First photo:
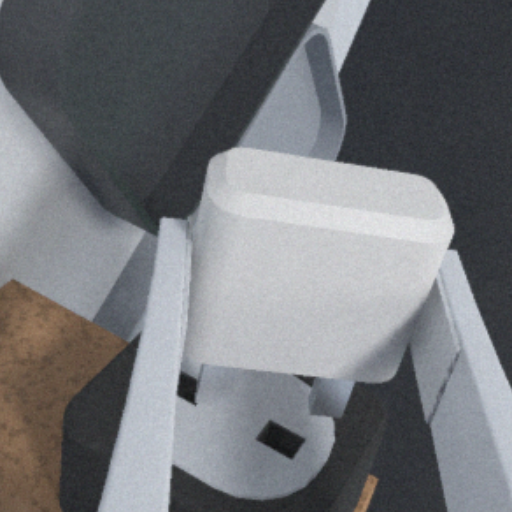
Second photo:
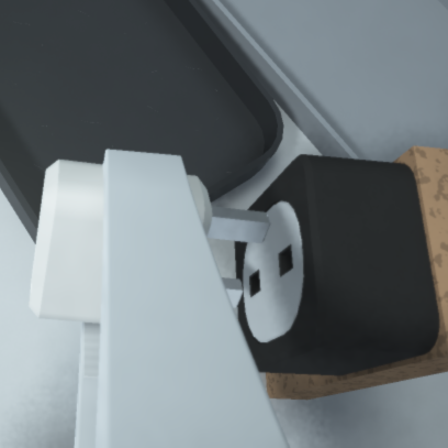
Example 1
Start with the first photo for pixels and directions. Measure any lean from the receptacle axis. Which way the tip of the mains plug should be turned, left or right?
It should be turned to the right.

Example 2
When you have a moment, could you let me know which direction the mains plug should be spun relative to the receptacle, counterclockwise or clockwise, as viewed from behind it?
Clockwise

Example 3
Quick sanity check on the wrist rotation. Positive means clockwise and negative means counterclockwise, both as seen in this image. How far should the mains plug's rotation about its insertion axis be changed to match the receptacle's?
31°

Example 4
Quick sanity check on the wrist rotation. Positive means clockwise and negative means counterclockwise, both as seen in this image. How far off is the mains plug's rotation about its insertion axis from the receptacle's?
-31°

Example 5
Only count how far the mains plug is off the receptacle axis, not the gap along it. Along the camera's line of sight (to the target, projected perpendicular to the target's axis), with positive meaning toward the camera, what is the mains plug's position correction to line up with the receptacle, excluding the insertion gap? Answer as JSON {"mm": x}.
{"mm": -1.8}

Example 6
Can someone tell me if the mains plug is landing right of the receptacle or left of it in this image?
It's landing right of it.
